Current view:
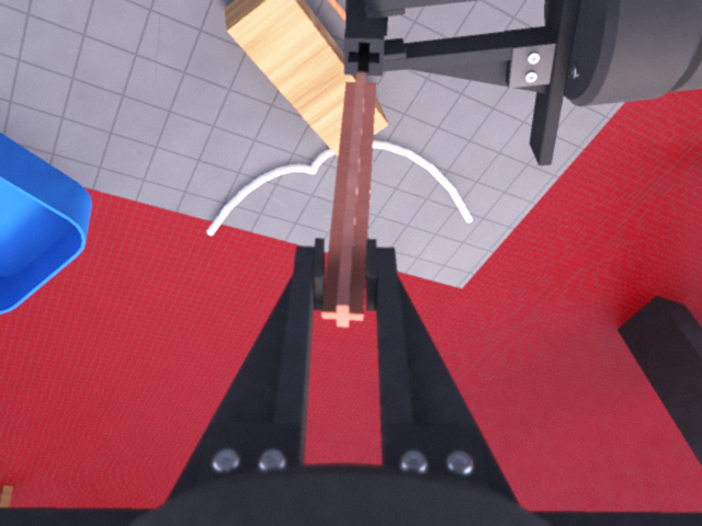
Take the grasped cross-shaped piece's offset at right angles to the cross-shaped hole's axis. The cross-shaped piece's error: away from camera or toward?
Toward the camera.

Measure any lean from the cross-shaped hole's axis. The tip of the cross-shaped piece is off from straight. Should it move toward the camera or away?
away

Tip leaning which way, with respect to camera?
Toward the camera.

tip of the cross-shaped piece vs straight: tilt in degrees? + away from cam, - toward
-8°
